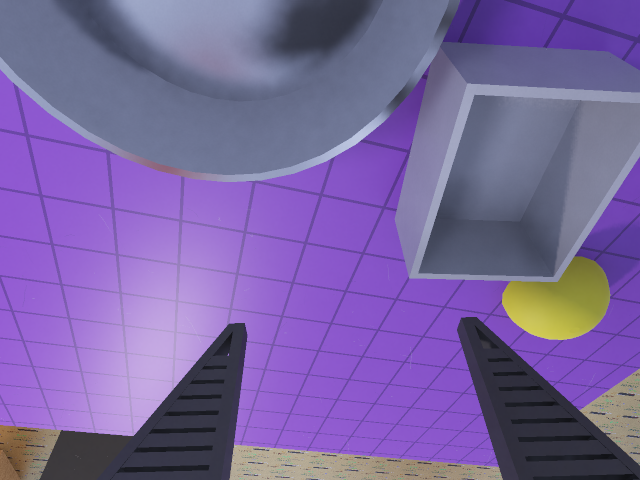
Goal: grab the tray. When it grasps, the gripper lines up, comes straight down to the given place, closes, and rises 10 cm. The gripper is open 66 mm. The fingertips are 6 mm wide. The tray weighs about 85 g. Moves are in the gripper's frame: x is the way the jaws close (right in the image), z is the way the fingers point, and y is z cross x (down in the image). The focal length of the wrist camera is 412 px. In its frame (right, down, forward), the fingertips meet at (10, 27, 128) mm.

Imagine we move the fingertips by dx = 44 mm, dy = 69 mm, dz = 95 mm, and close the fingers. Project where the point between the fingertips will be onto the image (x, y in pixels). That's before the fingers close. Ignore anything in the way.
(409, 263)

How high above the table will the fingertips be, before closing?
29 mm

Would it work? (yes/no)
no

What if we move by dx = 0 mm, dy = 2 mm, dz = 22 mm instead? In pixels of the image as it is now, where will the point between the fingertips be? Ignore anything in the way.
(347, 278)

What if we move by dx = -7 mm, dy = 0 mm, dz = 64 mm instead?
(324, 202)

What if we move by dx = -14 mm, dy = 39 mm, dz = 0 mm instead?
(312, 390)

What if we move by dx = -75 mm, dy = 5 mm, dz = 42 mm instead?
(153, 251)
